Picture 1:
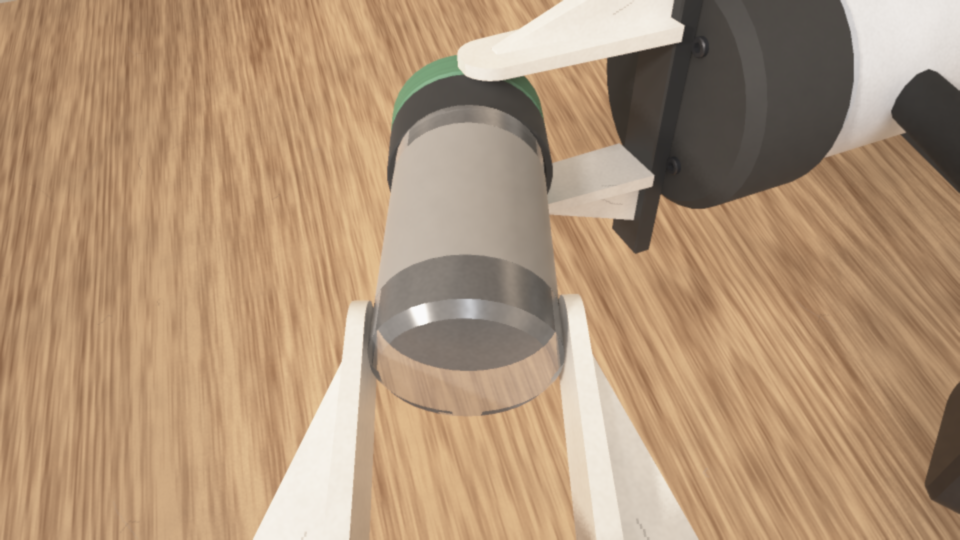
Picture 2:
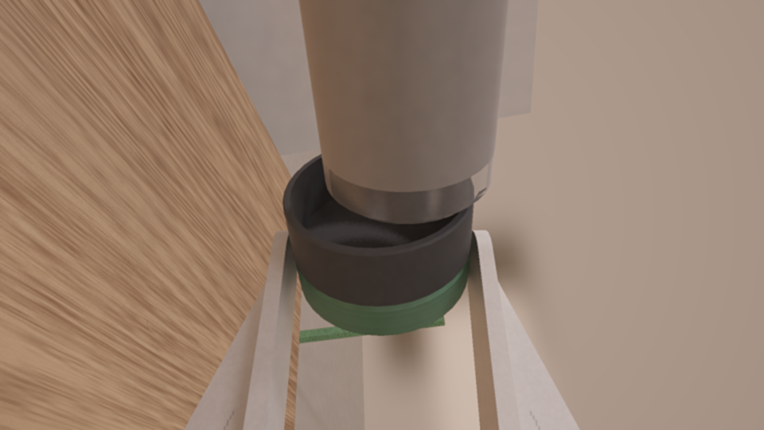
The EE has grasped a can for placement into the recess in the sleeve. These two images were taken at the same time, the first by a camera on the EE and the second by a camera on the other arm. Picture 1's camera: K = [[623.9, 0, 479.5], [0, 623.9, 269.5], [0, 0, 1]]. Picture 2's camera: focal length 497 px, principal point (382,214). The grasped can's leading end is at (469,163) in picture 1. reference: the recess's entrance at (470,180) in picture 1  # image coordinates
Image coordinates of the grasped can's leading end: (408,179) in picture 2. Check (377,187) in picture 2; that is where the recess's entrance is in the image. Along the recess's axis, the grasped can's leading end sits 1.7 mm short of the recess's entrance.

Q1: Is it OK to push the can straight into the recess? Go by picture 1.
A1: Not yet. Tilt the can's back end 2° to the right, pivoting on its leading end. Move the can 6.1 mm further from the camera. Then push it straight in.
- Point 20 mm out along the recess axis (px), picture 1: (472,241)
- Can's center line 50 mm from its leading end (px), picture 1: (466,349)
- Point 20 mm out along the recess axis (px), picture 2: (370,95)
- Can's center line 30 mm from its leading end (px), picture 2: (403,22)
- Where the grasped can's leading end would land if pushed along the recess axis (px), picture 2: (408,186)
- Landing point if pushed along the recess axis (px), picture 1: (469,158)
